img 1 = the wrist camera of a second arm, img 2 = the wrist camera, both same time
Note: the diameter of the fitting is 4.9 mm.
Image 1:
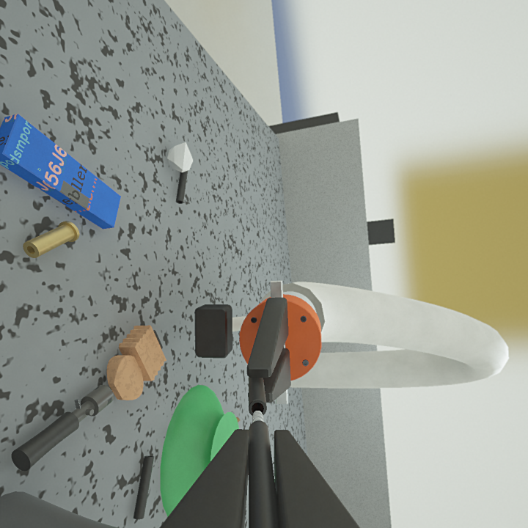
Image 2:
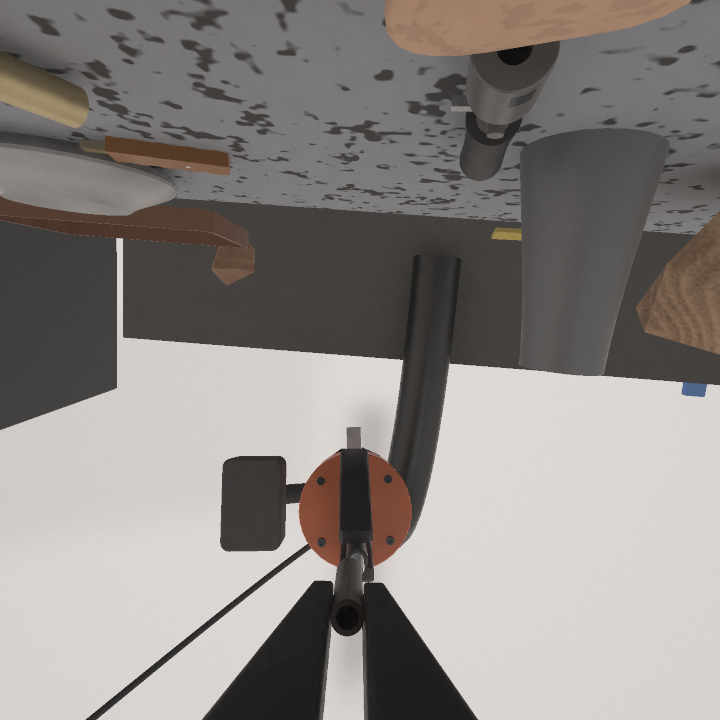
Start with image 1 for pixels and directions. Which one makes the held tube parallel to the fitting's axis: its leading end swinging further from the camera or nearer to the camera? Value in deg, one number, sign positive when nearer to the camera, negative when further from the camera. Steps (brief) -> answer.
Leading end at [257, 408]
30 mm back along its center line: [256, 383]
If it were straight, that would be at [256, 383]
The difference has a component of 0.0 px further from the camera
At about 1.91 px/mm, that's 0.0 / 1.91 = 0.0 mm
Its back end leans asin(0.0 / 30) = 0° that way
So: 0
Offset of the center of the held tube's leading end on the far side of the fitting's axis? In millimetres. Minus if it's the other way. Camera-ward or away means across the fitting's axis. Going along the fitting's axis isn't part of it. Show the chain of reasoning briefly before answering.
Image 1: leading end at [257, 408], fitting at [257, 414]
Image 2: leading end at [349, 570], fitting at [357, 569]
Let g be the gap along the axis, d the offset away from image 1's camera, and s the offset to the right in image 1
s ≈ 0.2 mm
In image 1 it looks 2.4 mm out along the axis: 0.42 g - 0.91 d = 2.4
In image 2 it looks -2.6 mm across the axis (right is positive): 1.0 d - 0.08 s = -2.6
Solving: g = 0.1 mm, d = -2.6 mm
So: -2.6
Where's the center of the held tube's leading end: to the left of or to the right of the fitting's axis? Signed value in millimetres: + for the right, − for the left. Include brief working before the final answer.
Leading end at [257, 408], fitting at [257, 414]
Gap along the axis ≈ 0.2 mm
Pushed straight on, it lands at [257, 408]
Its miss has a component of 0.4 px to the right
Scale that way ≈ 2.32 px/mm
Offset = 0.4 / 2.32 = 0.2 mm
So: +0.2
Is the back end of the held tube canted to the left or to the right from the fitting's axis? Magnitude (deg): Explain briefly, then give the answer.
Leading end at [257, 408]
30 mm back along its center line: [256, 383]
If it were straight, that would be at [256, 383]
The difference has a component of 0.0 px to the right
At about 1.92 px/mm, that's 0.0 / 1.92 = 0.0 mm
Its back end leans asin(0.0 / 30) = 0° that way
So: 0°
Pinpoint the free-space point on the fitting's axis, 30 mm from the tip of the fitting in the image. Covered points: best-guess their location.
[256, 388]
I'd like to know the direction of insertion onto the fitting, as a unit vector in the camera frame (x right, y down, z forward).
[0.05, 0.01, -1.00]
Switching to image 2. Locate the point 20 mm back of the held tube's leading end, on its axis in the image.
[348, 589]
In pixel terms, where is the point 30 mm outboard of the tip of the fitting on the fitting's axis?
[358, 600]
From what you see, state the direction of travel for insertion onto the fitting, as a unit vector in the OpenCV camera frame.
[-0.01, 0.19, 0.98]
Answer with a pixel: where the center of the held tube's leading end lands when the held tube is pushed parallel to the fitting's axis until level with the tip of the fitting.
[349, 570]
